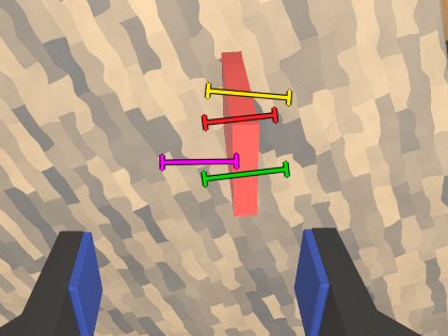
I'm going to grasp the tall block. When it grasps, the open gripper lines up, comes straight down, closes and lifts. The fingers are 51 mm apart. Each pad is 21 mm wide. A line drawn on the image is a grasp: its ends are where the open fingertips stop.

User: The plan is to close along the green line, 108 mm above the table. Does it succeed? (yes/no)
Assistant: yes
